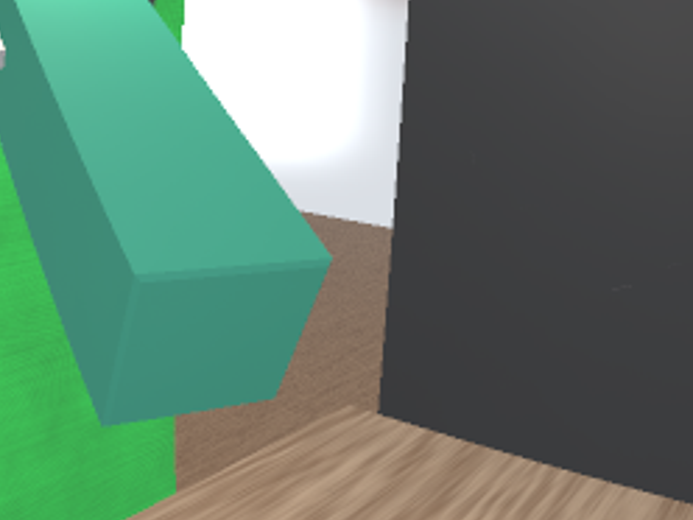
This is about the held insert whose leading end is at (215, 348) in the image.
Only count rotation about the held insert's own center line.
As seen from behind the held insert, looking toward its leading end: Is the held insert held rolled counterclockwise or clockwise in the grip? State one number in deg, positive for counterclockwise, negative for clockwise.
0
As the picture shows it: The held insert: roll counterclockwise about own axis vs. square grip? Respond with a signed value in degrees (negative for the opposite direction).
0
